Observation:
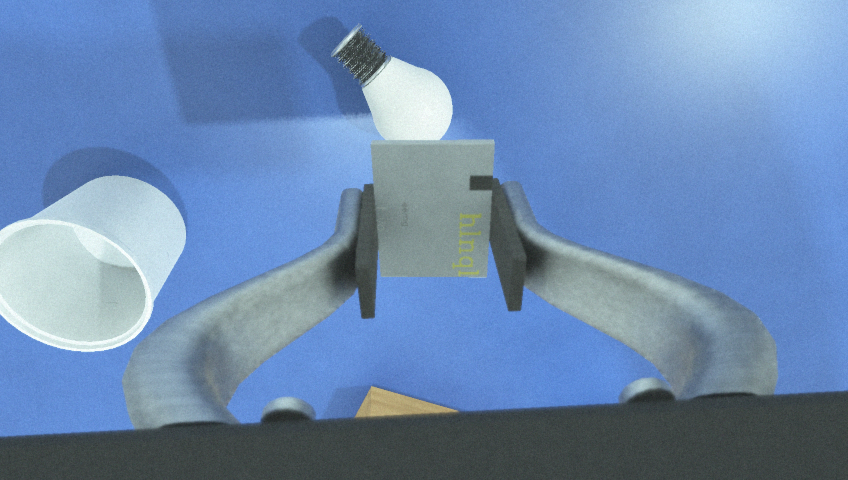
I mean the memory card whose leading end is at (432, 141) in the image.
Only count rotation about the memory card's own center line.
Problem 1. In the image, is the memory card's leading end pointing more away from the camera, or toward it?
toward
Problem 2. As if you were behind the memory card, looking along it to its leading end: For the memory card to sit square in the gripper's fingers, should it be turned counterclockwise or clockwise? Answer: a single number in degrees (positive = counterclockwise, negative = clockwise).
-4
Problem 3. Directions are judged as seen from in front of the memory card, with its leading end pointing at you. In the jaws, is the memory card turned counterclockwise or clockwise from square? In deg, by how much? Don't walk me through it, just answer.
clockwise, 4°
